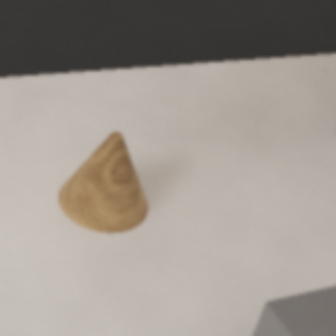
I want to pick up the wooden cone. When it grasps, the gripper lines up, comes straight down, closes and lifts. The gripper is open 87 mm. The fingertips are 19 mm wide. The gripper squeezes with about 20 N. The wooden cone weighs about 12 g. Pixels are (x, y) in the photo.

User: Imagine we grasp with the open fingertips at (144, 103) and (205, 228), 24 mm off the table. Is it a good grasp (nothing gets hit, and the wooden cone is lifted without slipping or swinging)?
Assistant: No.
